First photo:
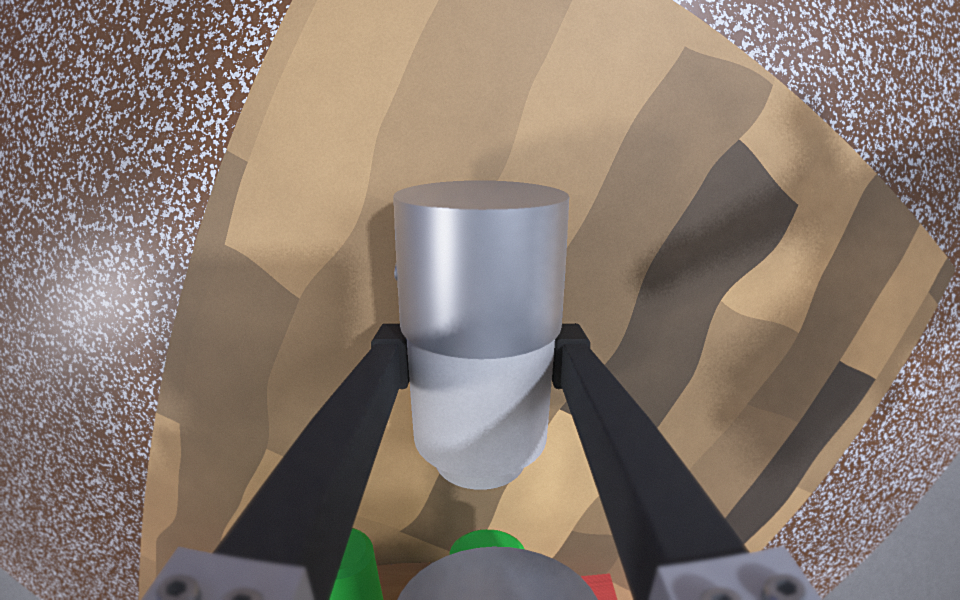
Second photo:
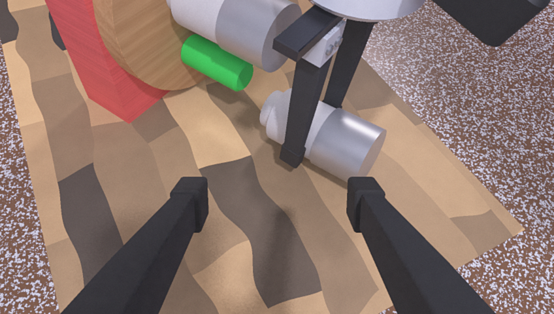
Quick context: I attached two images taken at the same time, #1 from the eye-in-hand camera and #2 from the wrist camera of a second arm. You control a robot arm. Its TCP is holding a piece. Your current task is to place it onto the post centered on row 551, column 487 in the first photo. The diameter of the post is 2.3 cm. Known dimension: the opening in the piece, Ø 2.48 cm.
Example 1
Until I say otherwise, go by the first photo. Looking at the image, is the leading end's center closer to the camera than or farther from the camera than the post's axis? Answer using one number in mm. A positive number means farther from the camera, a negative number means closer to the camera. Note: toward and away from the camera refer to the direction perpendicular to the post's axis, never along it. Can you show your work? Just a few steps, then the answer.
The first photo: leading end at x=480, y=460, post at x=487, y=551
The second photo: leading end at x=270, y=107, post at x=245, y=77
Let g be the gap along the axis, d the offset away from the first photo's camera, and s the offset to the right in the first photo
s ≈ -2.5 mm
In the first photo it looks 27.7 mm out along the axis: 0.67 g + 0.74 d + 0.01 s = 27.7
In the second photo it looks 10.6 mm across the axis (down is positive): 0.67 d + 0.74 s = 10.6
Solving: g = 20.9 mm, d = 18.6 mm
Final answer: 18.6
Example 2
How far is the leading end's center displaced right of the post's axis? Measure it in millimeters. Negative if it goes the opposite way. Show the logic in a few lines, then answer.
Leading end at x=480, y=460, post at x=487, y=551
Gap along the axis ≈ 20.9 mm
Pushed straight on, it lands at x=480, y=510
Its miss has a component of 8.2 px left
Scale that way ≈ 3.24 px/mm
Offset = 8.2 / 3.24 = 2.5 mm
Final answer: -2.5
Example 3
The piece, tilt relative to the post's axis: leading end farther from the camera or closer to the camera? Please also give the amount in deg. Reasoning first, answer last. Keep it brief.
If it were straight, the piece would be seen about 53° from end-on
It's seen about 50° from end-on
Its rear end leans 53 - 50 = 3° closer to the camera, so its leading end points farther from the camera
Final answer: 3° farther
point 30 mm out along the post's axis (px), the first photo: x=489, y=474
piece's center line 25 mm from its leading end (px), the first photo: x=480, y=390
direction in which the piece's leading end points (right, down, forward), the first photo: [0.00, 0.93, 0.37]
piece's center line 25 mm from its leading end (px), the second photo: x=300, y=122
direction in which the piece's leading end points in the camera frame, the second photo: [-0.82, -0.45, 0.35]
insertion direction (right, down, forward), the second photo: [-0.82, -0.48, 0.32]
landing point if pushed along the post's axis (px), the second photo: x=247, y=95
